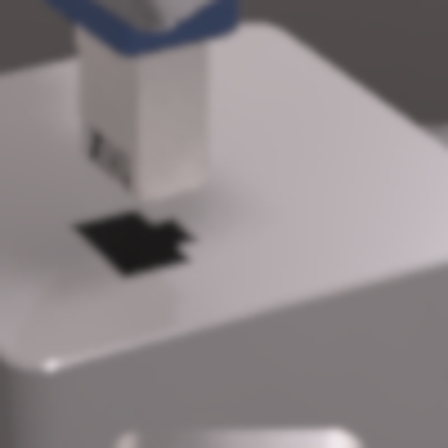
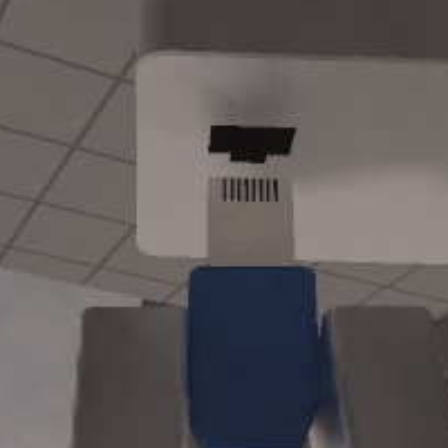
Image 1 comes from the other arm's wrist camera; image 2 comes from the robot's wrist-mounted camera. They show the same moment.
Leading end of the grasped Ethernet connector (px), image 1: (142, 172)
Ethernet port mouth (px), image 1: (130, 242)
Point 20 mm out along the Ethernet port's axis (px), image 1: (126, 41)
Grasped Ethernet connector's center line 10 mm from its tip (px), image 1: (140, 70)
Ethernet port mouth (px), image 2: (251, 140)
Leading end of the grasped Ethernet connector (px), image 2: (248, 188)
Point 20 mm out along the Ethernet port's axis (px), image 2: (252, 266)
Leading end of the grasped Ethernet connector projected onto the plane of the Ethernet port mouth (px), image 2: (247, 145)
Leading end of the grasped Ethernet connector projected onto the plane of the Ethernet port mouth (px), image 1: (144, 241)
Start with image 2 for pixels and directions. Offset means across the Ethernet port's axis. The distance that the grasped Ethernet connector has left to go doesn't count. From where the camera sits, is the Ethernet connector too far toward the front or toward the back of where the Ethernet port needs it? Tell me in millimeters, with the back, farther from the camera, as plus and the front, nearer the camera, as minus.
+1 mm
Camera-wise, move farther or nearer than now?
Nearer
